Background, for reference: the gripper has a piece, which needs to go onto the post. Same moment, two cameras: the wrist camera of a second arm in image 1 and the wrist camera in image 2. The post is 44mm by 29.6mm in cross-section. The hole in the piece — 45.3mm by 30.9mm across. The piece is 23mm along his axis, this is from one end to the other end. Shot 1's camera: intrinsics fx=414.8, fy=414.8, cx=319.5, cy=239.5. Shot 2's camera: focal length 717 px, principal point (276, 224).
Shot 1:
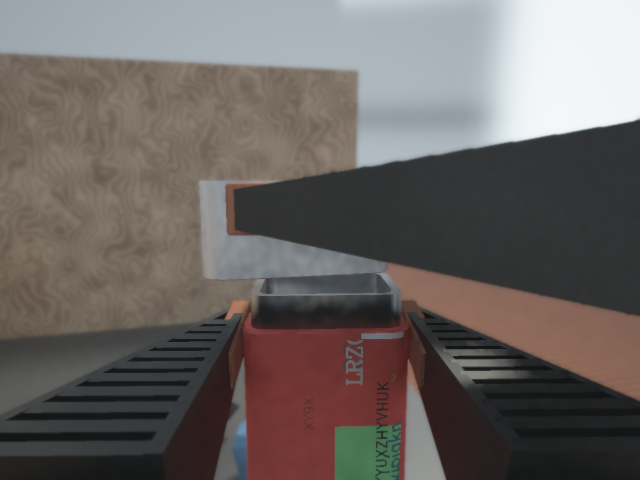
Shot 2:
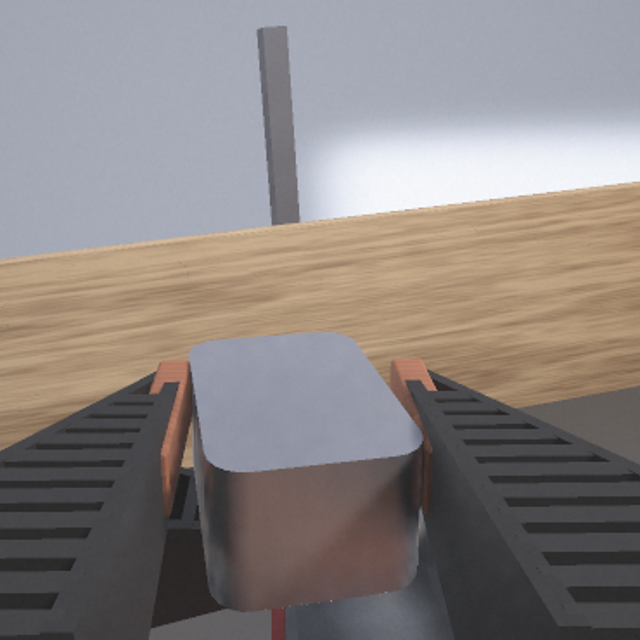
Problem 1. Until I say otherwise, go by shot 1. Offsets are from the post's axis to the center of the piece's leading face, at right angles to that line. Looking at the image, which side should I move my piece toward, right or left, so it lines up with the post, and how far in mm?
Right, 9.3 mm
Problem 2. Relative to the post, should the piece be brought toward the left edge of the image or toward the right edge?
It should be brought toward the right edge.
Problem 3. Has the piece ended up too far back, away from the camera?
No
